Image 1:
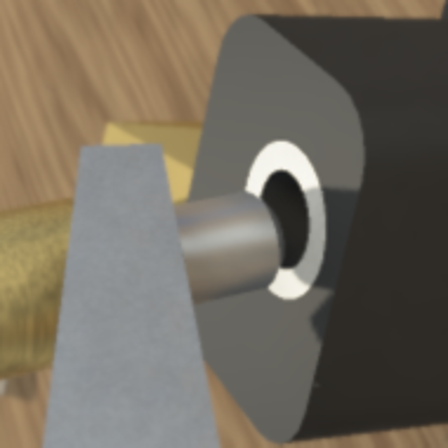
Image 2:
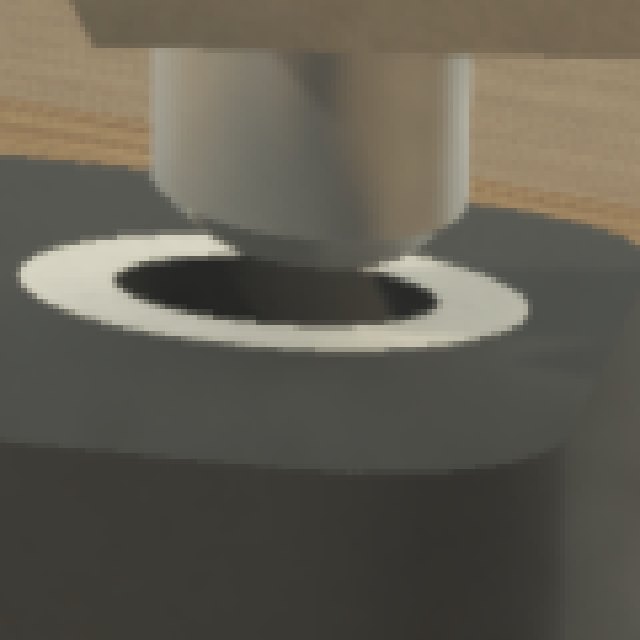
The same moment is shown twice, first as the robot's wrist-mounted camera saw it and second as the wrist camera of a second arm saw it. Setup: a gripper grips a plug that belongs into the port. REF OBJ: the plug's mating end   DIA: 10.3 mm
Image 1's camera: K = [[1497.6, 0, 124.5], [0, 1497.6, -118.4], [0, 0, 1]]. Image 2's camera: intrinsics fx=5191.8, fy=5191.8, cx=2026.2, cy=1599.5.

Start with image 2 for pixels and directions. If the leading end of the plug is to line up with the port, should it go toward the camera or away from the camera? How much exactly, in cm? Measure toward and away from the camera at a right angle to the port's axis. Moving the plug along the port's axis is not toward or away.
away, 0.15 cm

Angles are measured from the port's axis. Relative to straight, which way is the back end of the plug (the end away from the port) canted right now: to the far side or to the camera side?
Camera side

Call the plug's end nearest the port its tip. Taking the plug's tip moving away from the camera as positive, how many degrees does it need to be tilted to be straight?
-8°

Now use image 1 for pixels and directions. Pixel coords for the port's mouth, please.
[283, 219]

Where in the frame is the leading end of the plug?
[266, 236]

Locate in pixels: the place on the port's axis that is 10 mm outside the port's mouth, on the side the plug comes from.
[202, 222]

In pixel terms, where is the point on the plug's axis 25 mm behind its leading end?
[51, 283]

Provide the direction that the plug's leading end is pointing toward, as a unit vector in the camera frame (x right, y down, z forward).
[0.90, -0.09, 0.42]

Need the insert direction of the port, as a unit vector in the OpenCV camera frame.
[0.90, 0.06, 0.43]

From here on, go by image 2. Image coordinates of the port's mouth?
[277, 291]

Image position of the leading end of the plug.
[310, 229]

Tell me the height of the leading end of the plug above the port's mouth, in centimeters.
0.25 cm

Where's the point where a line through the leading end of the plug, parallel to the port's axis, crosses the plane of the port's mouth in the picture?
[311, 303]

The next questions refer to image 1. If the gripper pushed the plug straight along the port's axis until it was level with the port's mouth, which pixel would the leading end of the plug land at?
[286, 235]

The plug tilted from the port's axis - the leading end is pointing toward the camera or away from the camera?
toward

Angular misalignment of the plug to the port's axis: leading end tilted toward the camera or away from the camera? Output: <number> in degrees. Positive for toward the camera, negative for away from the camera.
2

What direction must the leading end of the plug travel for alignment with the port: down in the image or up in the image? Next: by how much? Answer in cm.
up, 0.18 cm

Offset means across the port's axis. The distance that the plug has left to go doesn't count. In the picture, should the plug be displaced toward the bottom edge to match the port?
No
